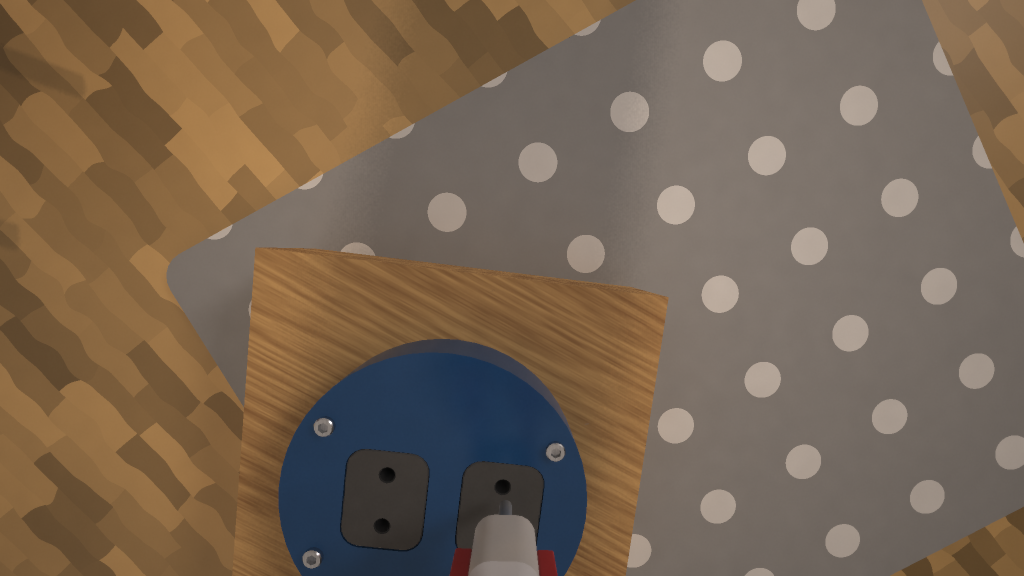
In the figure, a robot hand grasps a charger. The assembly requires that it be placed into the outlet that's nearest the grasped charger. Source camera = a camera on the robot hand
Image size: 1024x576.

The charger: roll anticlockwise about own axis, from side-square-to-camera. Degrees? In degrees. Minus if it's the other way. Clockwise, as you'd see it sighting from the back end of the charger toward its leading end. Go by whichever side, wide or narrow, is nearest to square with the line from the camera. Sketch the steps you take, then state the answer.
Across its leading end, its midline runs from (498, 534) to (511, 534)
Square to the camera, that would run from (498, 534) to (511, 534)
So it's rolled about 0°
=> 0
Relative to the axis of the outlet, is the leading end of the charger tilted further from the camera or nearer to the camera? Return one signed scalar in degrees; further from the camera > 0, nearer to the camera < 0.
7
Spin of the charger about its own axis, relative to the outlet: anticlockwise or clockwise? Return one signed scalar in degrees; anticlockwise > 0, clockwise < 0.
5
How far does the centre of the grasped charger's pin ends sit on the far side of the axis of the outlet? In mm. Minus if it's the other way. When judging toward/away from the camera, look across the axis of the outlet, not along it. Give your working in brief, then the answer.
Leading end at (504, 534), outlet at (499, 512)
Gap along the axis ≈ 7.6 mm
Pushed straight in, it lands at (504, 519)
Its miss has a component of 7.4 px further from the camera
Scale that way ≈ 2.66 px/mm
Offset = 7.4 / 2.66 = 2.8 mm
=> 2.8
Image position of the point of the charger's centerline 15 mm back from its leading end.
(504, 561)
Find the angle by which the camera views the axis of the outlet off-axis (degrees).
33 degrees
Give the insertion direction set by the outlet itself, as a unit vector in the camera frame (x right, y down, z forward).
[-0.02, -0.09, 1.00]
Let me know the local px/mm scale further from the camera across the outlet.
2.7
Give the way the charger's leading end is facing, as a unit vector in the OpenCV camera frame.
[0.00, 0.03, 1.00]
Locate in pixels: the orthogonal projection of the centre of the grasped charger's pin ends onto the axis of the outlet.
(499, 526)
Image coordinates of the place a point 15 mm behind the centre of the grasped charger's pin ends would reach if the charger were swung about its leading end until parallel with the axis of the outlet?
(505, 567)
